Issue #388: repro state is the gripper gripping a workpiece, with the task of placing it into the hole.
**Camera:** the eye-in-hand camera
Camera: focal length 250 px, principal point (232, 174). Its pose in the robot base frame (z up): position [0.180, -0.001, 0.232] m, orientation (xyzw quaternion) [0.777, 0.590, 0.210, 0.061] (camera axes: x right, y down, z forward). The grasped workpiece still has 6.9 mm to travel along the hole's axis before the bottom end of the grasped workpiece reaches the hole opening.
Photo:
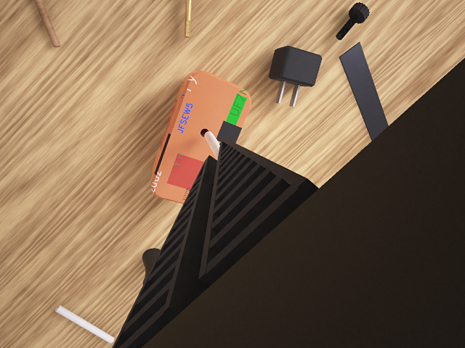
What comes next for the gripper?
Shift the workpiece 1 mm left. Then slide it straight in.
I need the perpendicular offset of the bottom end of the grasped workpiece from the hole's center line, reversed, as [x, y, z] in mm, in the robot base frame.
[-0.6, -1.2, 0.0]
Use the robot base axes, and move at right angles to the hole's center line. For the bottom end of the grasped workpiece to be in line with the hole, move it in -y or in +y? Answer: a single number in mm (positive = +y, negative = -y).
-1
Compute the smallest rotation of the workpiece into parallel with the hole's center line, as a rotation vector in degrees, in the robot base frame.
[-2, -1, 0]
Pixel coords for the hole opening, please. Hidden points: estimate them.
(204, 132)
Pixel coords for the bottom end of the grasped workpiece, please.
(208, 135)
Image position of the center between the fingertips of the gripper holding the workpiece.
(227, 159)
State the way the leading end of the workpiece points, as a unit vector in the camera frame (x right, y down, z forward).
[-0.23, -0.37, 0.90]
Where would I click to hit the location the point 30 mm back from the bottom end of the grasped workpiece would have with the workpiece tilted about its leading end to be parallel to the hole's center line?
(217, 146)
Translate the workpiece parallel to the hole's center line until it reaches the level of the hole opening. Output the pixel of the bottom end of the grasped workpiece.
(206, 133)
